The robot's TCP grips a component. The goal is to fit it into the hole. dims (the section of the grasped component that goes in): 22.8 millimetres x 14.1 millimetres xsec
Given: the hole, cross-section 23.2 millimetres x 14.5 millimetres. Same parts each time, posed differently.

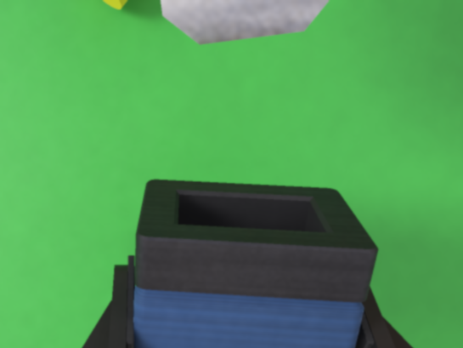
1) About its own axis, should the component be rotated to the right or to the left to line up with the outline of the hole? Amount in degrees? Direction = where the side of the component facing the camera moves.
Right, 11 degrees
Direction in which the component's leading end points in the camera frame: [0.15, 0.89, 0.43]

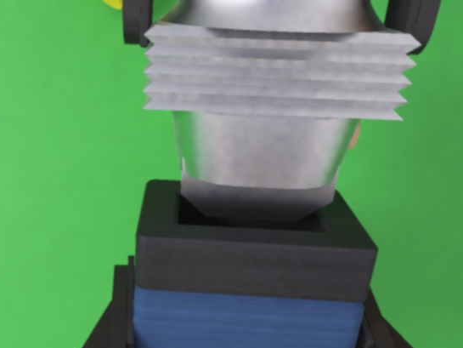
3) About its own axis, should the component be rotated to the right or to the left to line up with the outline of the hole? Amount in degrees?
0 degrees
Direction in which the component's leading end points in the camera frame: [-0.03, 0.89, 0.45]

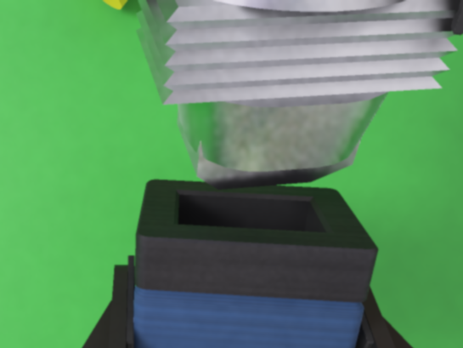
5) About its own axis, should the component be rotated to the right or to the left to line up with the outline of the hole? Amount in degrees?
Left, 13 degrees
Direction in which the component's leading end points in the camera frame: [-0.02, 0.73, 0.69]

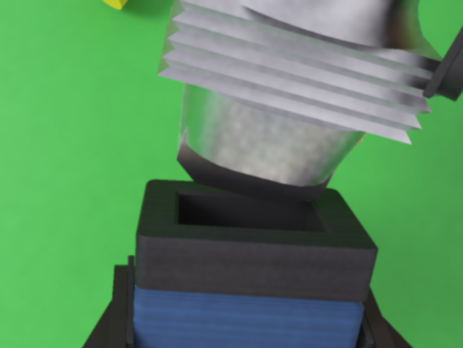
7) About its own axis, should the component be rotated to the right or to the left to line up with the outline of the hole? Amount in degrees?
0 degrees
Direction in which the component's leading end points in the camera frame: [-0.23, 0.73, 0.64]

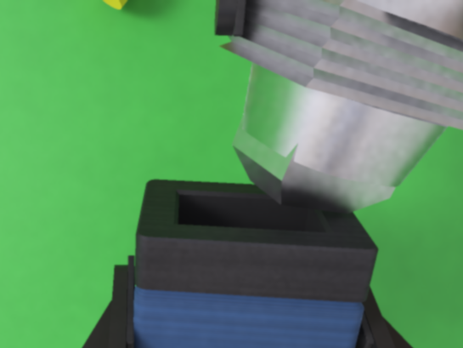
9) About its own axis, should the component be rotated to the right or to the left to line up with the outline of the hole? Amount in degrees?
Left, 28 degrees
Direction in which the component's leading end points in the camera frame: [-0.29, 0.85, 0.43]

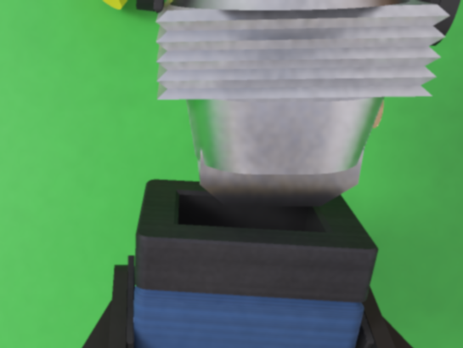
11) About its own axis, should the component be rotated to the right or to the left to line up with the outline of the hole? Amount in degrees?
Left, 1 degree
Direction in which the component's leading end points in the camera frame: [0.03, 0.88, 0.48]

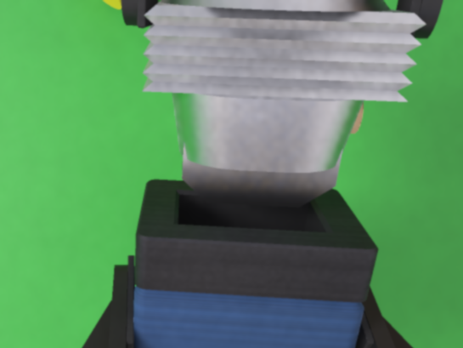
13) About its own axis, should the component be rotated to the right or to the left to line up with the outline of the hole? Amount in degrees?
0 degrees
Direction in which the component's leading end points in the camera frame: [-0.02, 0.89, 0.45]

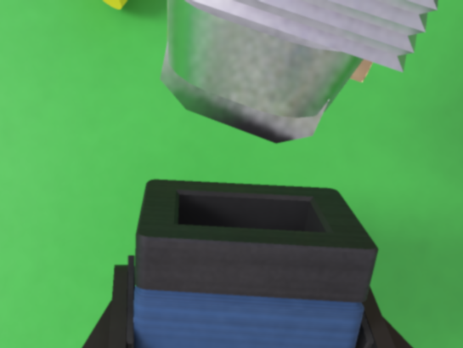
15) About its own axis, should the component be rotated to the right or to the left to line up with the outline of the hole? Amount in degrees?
Right, 17 degrees
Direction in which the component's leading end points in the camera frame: [-0.16, 0.68, 0.71]
